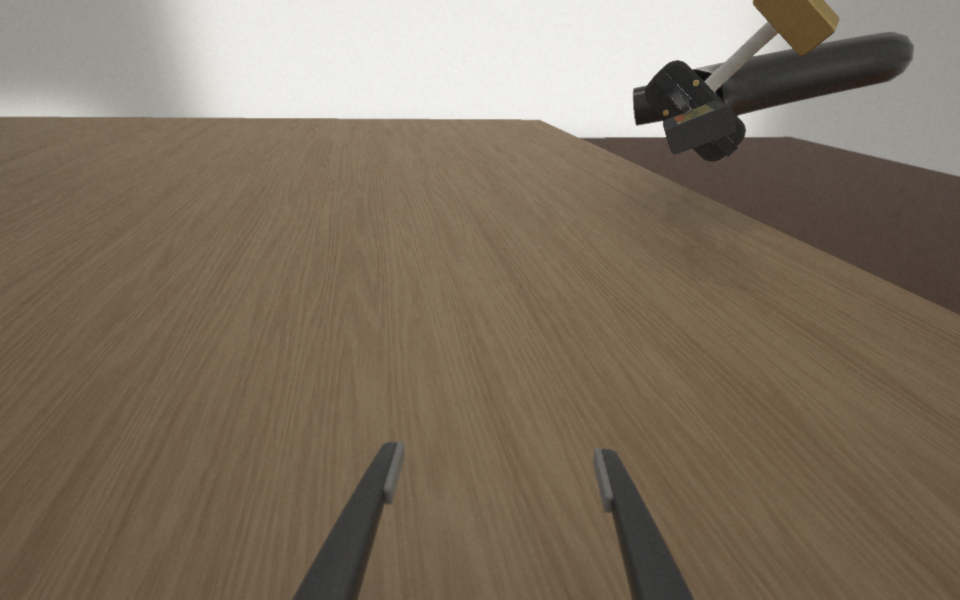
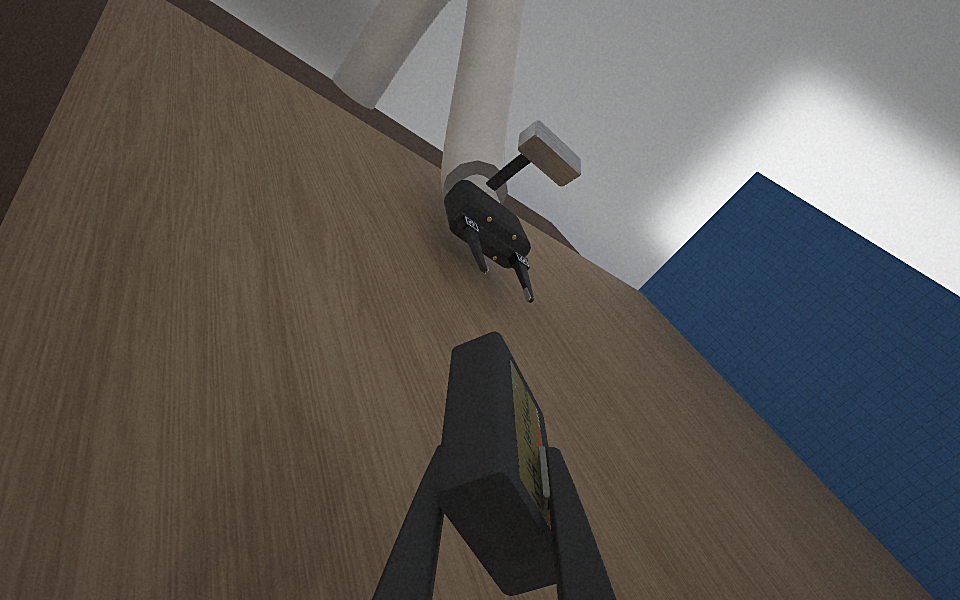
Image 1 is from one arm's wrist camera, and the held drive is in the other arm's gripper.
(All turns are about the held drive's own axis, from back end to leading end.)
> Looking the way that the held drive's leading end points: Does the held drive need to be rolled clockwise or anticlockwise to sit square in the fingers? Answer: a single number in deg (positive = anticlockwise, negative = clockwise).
-25
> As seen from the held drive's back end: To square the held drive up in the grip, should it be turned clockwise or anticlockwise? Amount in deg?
clockwise, 25°
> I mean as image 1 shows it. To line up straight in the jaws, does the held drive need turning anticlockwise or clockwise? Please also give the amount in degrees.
anticlockwise, 25°
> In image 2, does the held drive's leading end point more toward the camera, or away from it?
away
